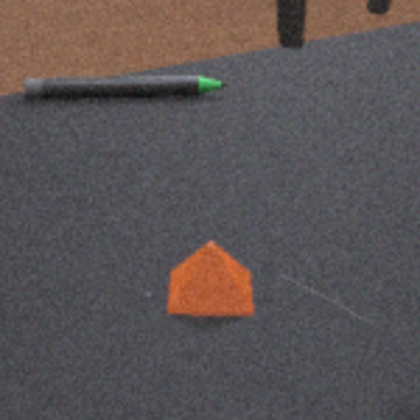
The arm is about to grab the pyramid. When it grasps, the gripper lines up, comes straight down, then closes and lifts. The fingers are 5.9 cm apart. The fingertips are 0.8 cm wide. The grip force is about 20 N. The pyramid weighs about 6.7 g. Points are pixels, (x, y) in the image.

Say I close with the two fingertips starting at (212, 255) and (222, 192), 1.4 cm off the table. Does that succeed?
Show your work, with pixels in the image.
Way in: a finger hits the pyramid at (215, 244).
Answer: No.
